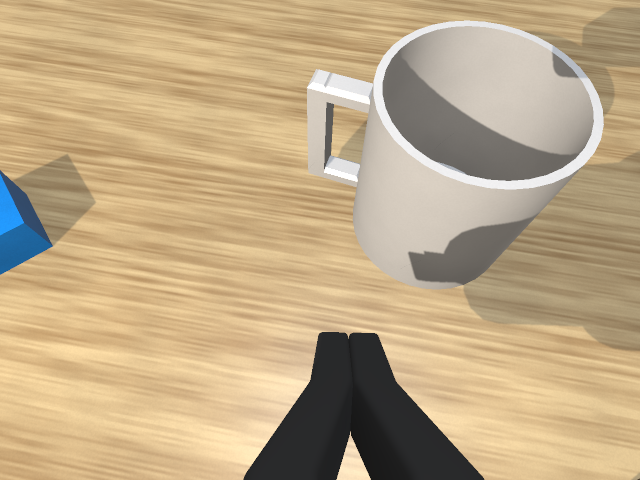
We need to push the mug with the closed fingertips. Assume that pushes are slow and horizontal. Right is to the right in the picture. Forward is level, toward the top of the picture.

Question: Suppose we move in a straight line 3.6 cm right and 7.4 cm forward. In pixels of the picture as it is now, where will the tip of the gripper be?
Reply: (431, 172)

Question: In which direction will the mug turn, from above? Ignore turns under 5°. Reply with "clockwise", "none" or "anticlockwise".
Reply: none

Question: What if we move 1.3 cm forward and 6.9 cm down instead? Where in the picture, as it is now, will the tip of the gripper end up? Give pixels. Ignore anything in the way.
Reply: (336, 361)

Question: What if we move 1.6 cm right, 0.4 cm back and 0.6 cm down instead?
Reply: (394, 375)

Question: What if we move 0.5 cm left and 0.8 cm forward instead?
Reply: (330, 334)
